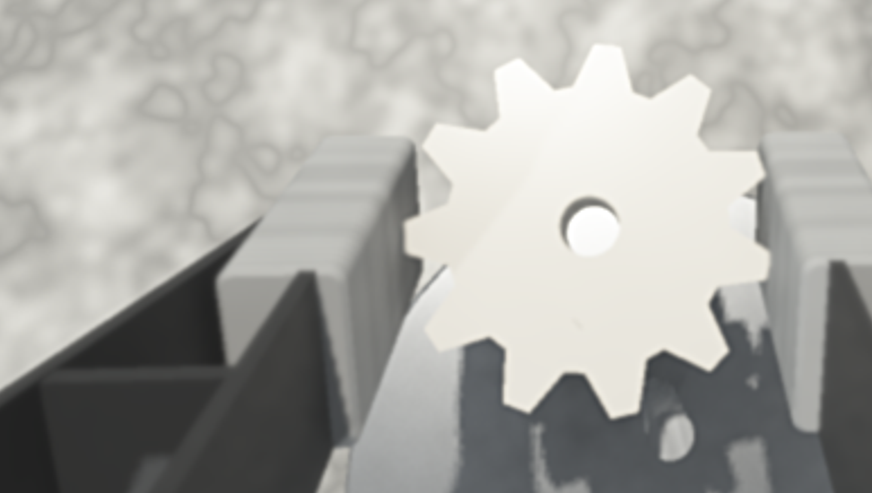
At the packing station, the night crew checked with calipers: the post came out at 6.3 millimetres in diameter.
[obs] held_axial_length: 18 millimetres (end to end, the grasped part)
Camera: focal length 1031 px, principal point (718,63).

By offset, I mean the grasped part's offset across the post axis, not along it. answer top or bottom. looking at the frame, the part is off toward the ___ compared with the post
top

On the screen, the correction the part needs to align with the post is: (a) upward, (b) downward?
(b) downward

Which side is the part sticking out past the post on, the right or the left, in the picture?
left
